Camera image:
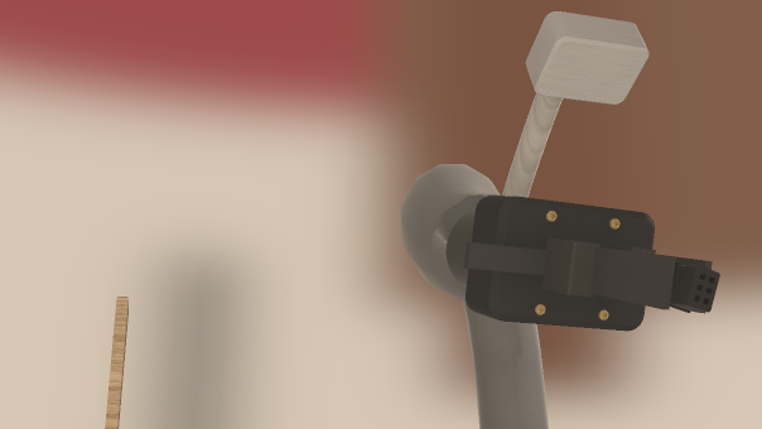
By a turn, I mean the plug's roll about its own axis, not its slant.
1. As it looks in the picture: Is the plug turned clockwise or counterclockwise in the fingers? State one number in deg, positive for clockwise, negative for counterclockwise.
12
